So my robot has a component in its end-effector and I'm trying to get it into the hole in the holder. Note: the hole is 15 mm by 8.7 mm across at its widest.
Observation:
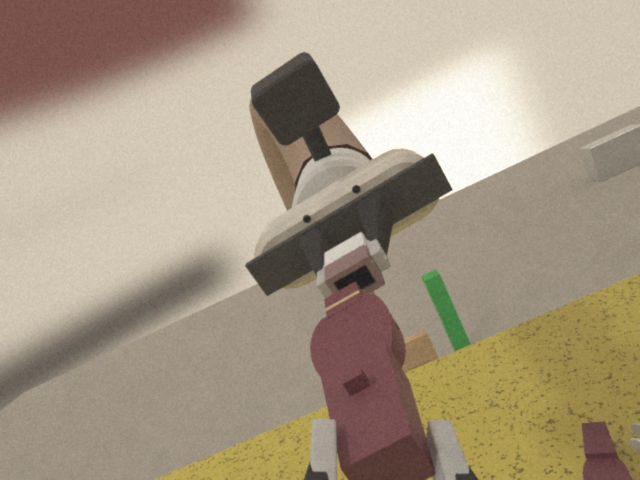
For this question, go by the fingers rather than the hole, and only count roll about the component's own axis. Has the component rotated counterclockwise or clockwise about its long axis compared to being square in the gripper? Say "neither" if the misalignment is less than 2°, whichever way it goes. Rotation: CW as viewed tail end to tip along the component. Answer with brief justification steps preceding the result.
Across its tip, its midline runs from (329, 305) to (359, 289)
Square in the fingers, that would run from (327, 298) to (361, 297)
So it's rolled about 30° counterclockwise
Answer: counterclockwise
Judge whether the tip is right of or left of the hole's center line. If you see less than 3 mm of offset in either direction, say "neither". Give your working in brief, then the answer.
Tip at (344, 297), hole at (354, 282)
Gap along the axis ≈ 11.0 mm
Pushed straight in, it lands at (343, 286)
Its miss has a component of 11.8 px left
Scale that way ≈ 2.37 px/mm
Offset = 11.8 / 2.37 = 5.0 mm
Answer: left
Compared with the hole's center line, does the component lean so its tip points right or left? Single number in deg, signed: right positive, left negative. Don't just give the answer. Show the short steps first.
Tip at (344, 297)
50 mm back along its center line: (363, 369)
If it were straight, that would be at (352, 374)
The difference has a component of 11.5 px right
At about 3.48 px/mm, that's 11.5 / 3.48 = 3.3 mm
Its tail end leans asin(3.3 / 50) = 4° that way, so its tip points left
Answer: -4
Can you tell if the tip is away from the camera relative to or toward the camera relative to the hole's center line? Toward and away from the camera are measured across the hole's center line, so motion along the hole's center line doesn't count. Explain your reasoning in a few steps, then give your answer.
Tip at (344, 297), hole at (354, 282)
Gap along the axis ≈ 11.0 mm
Pushed straight in, it lands at (343, 286)
Its miss has a component of 2.0 px away from the camera
Scale that way ≈ 2.16 px/mm
Offset = 2.0 / 2.16 = 0.9 mm
Answer: away
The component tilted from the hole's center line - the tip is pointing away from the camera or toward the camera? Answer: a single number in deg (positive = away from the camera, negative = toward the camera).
+2
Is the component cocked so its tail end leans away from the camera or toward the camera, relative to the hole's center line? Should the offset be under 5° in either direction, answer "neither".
neither
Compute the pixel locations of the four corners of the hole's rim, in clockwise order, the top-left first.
(334, 283), (365, 265), (375, 282), (344, 299)
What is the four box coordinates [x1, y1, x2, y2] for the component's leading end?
[325, 281, 364, 313]
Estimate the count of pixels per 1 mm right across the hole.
2.4
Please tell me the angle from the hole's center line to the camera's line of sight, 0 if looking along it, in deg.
25°
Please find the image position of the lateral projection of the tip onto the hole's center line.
(356, 294)
